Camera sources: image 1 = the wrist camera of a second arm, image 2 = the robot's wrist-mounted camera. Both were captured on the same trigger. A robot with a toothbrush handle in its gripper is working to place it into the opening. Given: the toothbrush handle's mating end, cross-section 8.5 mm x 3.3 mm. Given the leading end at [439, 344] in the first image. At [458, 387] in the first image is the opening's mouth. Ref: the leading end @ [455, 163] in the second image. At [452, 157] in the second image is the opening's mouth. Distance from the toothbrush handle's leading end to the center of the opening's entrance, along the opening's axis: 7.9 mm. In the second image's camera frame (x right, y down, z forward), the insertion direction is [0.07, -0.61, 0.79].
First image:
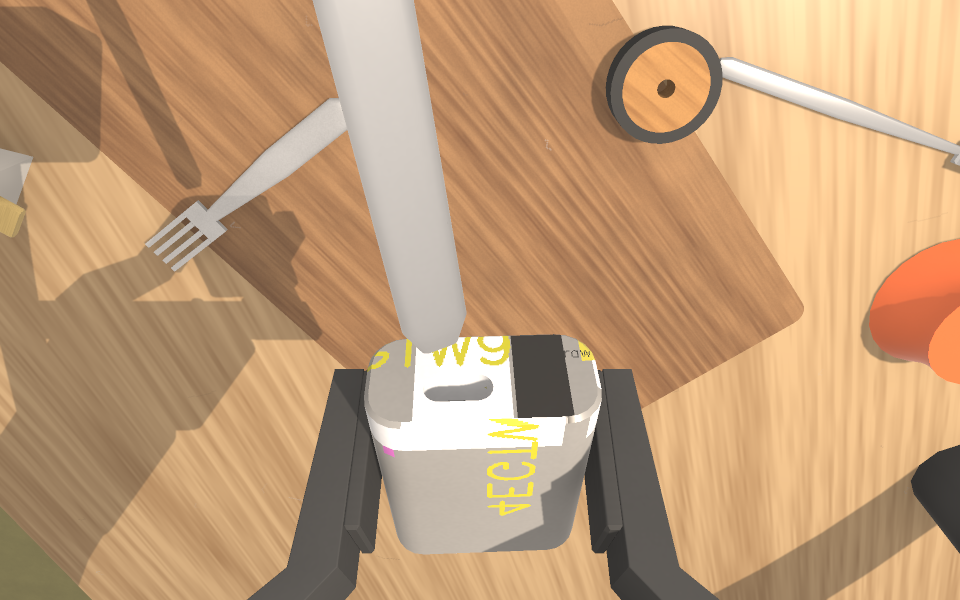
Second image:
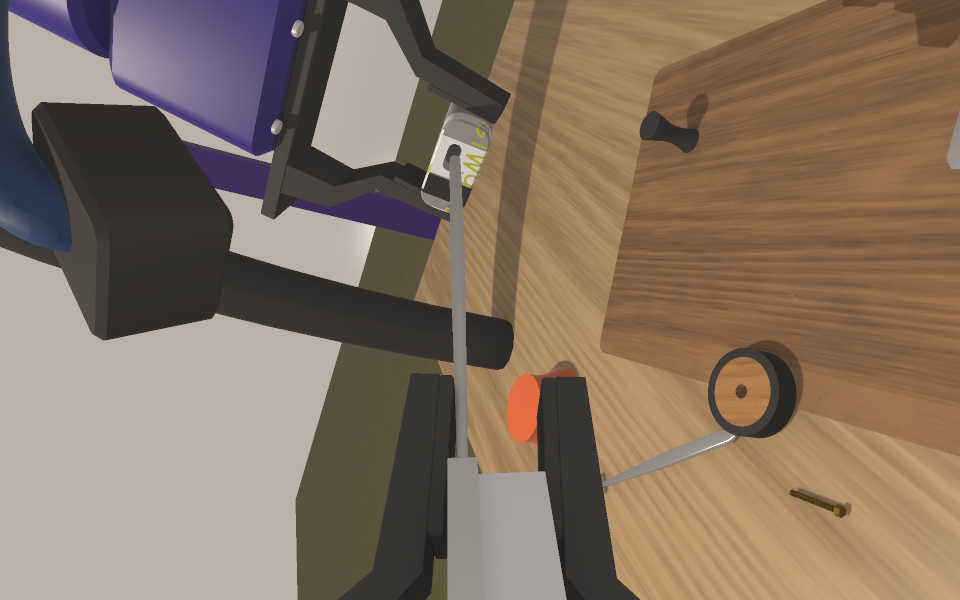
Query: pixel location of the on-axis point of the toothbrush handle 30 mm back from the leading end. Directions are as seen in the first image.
[391, 124]

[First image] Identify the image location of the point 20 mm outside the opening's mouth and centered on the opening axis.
[452, 282]

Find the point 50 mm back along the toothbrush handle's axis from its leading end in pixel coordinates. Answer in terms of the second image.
[457, 241]

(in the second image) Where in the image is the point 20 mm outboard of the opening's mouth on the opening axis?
[444, 186]

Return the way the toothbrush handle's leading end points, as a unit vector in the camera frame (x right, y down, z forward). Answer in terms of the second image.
[-0.05, -0.56, 0.83]

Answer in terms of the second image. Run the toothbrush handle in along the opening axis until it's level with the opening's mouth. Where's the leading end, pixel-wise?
[457, 153]

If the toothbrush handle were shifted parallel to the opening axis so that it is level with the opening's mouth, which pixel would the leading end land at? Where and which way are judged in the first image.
[442, 381]

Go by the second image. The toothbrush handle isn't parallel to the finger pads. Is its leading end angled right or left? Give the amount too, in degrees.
Left, 5°

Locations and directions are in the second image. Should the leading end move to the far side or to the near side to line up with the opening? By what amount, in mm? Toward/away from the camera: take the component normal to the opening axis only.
Far side, 2 mm

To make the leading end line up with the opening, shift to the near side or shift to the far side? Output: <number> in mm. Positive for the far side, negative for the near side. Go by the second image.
2

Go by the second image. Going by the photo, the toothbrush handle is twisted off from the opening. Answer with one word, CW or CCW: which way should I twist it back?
CW

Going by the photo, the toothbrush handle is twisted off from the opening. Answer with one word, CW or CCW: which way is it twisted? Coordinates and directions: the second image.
CCW

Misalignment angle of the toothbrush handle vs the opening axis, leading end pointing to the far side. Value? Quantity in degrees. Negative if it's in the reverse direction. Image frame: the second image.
5

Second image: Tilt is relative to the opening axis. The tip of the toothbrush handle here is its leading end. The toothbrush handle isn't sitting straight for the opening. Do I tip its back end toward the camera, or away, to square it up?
Away
